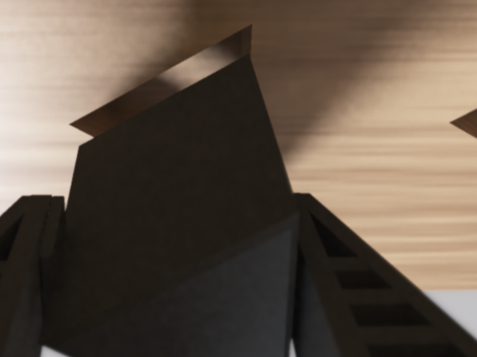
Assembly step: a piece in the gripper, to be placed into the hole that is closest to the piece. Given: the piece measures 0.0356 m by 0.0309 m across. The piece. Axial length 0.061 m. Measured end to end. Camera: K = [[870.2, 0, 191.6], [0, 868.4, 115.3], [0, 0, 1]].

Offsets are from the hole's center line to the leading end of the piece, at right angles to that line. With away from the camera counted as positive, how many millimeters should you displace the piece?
-0.7 mm
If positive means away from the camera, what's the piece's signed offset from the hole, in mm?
+0.7 mm
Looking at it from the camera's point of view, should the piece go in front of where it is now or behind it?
front
